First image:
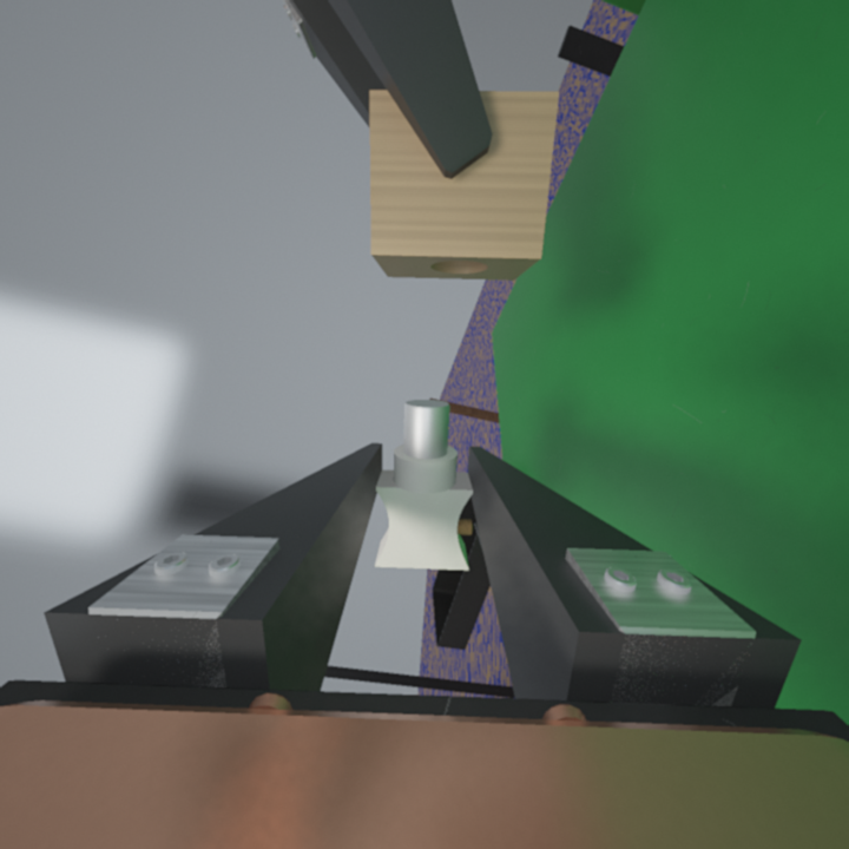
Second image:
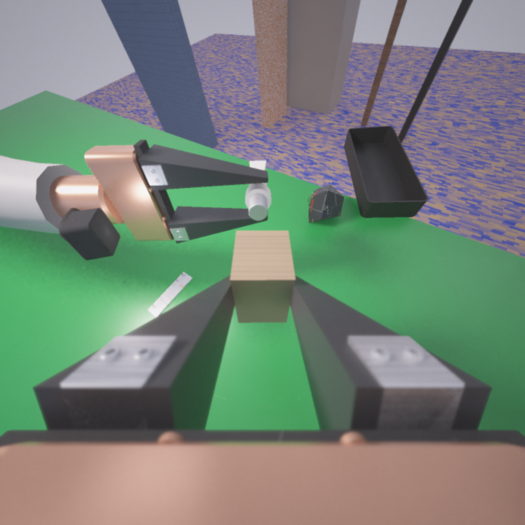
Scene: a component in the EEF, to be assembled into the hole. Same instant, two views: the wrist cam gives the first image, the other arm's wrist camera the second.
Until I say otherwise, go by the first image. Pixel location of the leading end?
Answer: (427,403)
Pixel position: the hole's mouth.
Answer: (459,267)
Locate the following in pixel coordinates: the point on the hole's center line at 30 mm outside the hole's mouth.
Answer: (454,350)
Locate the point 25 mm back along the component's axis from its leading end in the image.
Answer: (425,460)
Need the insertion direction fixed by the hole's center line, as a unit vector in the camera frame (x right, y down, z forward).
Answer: [0.03, -0.97, -0.25]
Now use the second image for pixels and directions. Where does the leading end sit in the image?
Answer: (258,212)
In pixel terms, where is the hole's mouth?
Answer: (258,259)
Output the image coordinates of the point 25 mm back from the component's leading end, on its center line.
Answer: (258,199)
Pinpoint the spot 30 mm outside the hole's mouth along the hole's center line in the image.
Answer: (258,235)
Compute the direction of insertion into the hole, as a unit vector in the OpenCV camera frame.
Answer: [0.01, 0.74, -0.67]
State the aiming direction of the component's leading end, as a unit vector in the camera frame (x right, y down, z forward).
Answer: [0.01, 0.74, -0.67]
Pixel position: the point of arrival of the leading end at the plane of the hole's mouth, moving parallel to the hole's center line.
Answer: (257,250)
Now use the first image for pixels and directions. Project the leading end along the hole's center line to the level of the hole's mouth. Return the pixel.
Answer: (431,266)
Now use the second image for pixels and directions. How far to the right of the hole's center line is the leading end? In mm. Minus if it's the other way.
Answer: -0.4
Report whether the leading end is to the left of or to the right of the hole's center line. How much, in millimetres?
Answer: 0.4 mm left
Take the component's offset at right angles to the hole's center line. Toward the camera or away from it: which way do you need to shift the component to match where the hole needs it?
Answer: Away
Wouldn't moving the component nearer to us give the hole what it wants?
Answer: No
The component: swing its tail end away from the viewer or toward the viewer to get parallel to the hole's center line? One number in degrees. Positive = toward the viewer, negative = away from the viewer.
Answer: 0
